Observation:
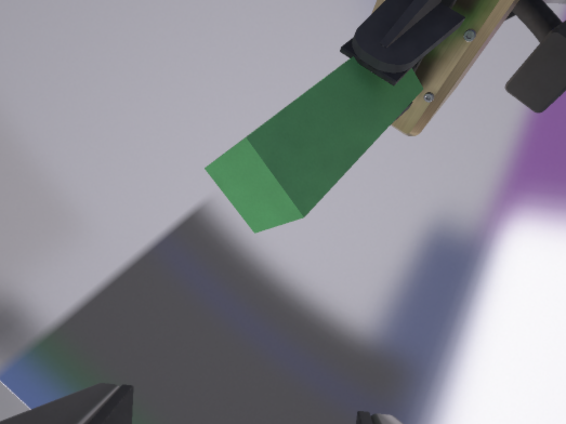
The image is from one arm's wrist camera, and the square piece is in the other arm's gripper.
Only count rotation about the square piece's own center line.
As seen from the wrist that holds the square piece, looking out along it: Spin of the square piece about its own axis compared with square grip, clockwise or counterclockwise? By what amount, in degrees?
counterclockwise, 29°
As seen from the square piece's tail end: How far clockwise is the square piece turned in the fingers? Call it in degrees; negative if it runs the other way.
-29
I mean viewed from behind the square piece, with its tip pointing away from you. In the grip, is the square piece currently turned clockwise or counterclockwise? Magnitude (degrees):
counterclockwise, 29°
